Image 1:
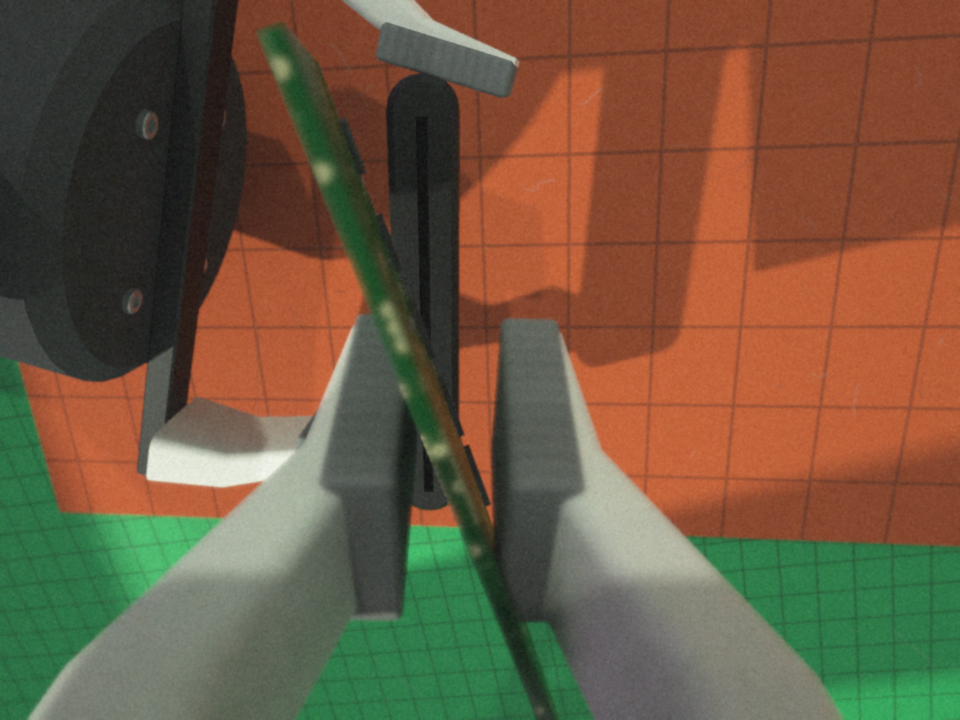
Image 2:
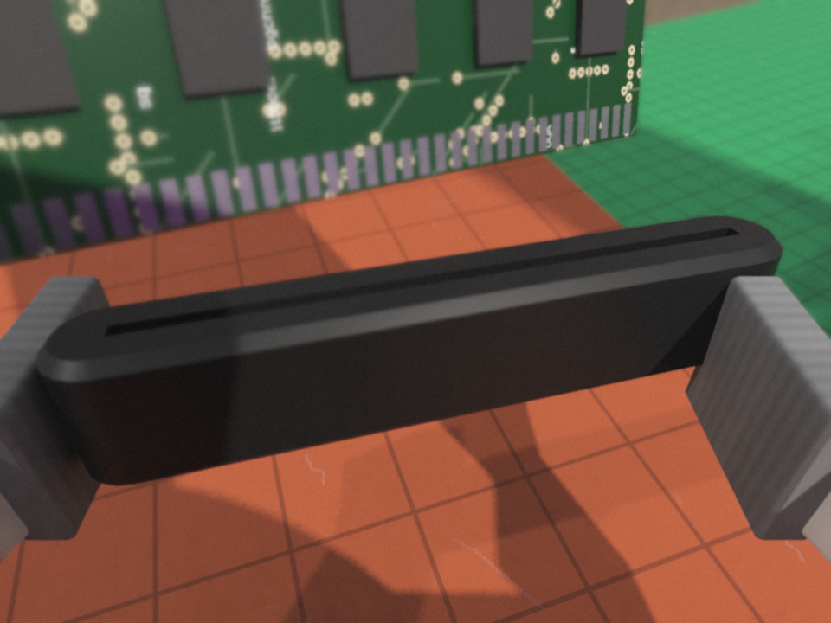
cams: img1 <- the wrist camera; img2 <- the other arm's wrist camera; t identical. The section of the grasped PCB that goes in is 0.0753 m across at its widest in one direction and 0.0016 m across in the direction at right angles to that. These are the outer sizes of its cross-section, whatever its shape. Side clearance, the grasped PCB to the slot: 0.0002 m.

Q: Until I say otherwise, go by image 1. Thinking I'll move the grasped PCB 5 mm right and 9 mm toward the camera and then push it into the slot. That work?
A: Not yet. That move goes the wrong way. Tilt the grasped PCB's rear end 9° left and 3° away from the camera, pivoting on its leading end. Roll it 18° clockwise, as seen from its rear end. Move the grasped PCB 5 mm right and 9 mm away from the camera. Then guide it straight in.

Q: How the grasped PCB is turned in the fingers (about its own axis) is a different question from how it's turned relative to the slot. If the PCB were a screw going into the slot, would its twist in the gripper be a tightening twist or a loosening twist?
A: It would be a loosening twist of 20 degrees.

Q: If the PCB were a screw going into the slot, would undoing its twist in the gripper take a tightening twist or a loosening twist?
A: It would take a tightening twist of 20 degrees.
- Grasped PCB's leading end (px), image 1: (402, 295)
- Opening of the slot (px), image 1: (425, 324)
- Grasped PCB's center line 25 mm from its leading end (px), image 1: (416, 344)
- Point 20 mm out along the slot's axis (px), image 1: (418, 363)
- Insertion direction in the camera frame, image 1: [-0.01, -0.38, 0.93]
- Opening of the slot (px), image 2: (456, 275)
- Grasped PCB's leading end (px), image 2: (372, 187)
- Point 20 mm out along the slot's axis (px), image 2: (458, 96)
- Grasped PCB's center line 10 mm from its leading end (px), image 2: (360, 76)
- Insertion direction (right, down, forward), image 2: [0.03, 0.84, 0.55]
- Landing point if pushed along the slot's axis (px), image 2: (380, 302)
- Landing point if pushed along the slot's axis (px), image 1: (408, 275)

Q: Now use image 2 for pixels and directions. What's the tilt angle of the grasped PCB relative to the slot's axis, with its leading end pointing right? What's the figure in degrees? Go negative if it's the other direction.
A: 3

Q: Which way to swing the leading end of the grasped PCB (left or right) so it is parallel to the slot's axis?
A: Left
